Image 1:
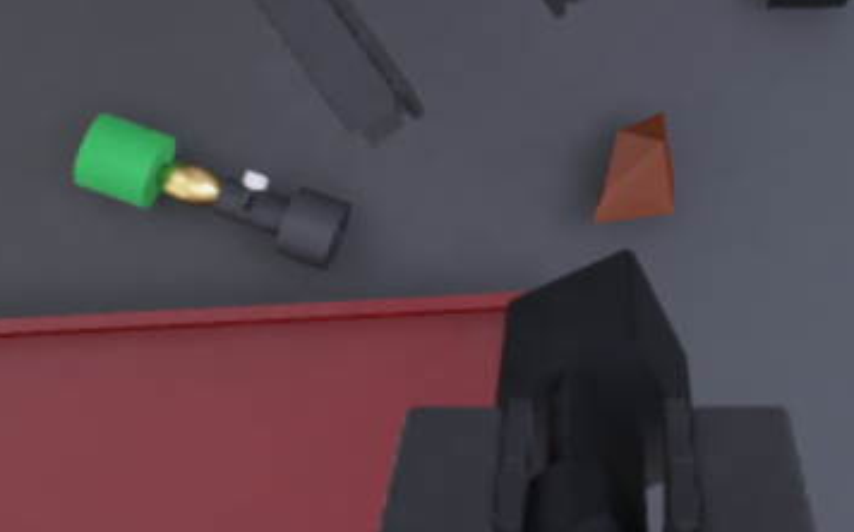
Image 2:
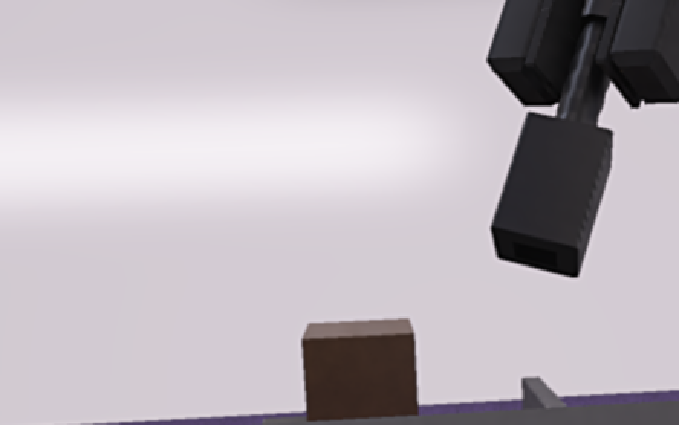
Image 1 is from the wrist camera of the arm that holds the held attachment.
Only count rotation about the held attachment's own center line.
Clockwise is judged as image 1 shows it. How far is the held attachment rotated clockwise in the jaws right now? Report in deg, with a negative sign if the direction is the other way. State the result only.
-25.7
